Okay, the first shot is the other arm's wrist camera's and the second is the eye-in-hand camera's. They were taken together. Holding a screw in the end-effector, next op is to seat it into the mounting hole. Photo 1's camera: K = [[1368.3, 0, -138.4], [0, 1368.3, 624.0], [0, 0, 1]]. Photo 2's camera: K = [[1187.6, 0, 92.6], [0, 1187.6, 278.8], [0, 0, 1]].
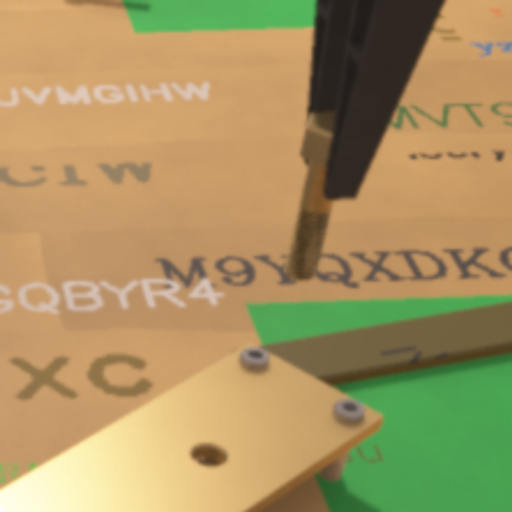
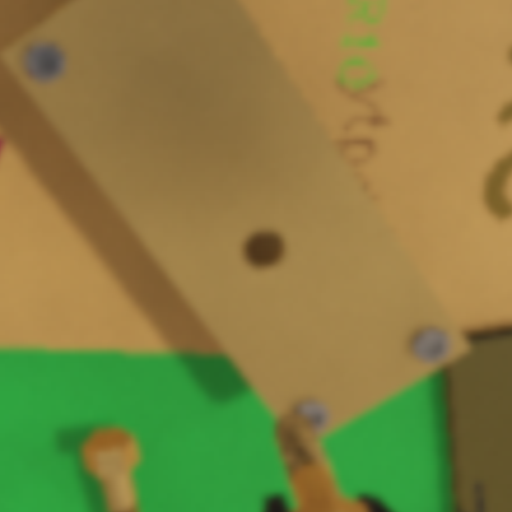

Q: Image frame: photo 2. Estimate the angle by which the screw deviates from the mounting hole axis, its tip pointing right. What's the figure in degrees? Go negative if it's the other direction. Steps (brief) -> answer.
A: Tip at [292, 427]
20 mm back along its center line: [321, 507]
If it were straight, that would be at [317, 507]
The difference has a component of 4.0 px right
At about 7.68 px/mm, that's 4.0 / 7.68 = 0.5 mm
Its rear end leans asin(0.5 / 20) = 1° that way, so its tip points left
So: -1

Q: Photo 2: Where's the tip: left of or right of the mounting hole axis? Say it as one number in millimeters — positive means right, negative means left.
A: -4.3

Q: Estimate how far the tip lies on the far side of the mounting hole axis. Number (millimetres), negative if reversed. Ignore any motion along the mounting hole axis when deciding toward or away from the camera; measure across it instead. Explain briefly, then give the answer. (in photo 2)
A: Photo 2: tip at [292, 427], mounting hole at [263, 251]
Photo 1: tip at [299, 274], mounting hole at [209, 454]
Let g be the gap along the axis, d the offset away from photo 2's camera, and s the offset to the right in photo 2
s ≈ -4.3 mm
In photo 2 it looks 25.8 mm out along the axis: 0.41 g + 0.91 d + 0.02 s = 25.8
In photo 1 it looks 36.1 mm out along the axis: 0.79 g + 0.41 d + 0.47 s = 36.1
Solving: g = 43.7 mm, d = 8.8 mm
So: 8.8

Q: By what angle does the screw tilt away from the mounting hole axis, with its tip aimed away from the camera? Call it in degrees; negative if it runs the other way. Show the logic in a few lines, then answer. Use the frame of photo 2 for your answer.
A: If it were straight, the screw would be seen about 33° from end-on
It's seen about 33° from end-on
Its rear end leans 33 - 33 = 0°
So: 0
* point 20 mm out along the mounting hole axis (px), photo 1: [225, 377]
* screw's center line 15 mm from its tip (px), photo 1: [317, 200]
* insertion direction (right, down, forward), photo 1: [0.02, 0.69, 0.72]
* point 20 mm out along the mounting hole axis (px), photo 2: [280, 299]
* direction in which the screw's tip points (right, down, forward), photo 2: [-0.03, -0.41, 0.91]
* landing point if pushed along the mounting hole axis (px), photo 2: [254, 300]
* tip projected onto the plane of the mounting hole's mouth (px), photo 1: [254, 455]
